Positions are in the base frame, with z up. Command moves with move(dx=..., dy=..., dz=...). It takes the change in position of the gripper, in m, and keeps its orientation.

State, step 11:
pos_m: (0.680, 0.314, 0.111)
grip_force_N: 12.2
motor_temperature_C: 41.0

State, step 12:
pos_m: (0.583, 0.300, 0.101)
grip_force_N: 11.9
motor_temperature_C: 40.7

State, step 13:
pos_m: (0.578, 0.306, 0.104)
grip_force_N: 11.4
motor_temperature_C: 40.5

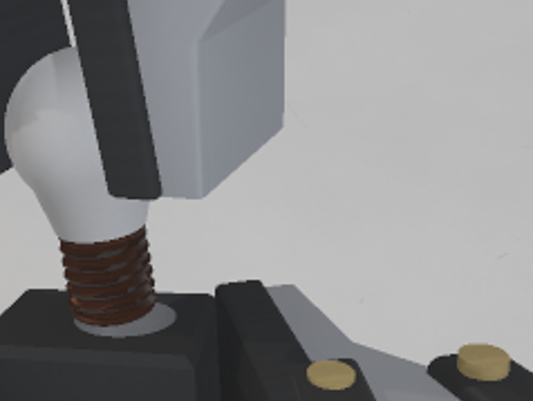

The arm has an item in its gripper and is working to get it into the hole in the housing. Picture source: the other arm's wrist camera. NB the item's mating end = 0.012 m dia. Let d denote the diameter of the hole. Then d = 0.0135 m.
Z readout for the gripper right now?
0.104 m
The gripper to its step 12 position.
move(dx=0.005, dy=-0.006, dz=-0.003)
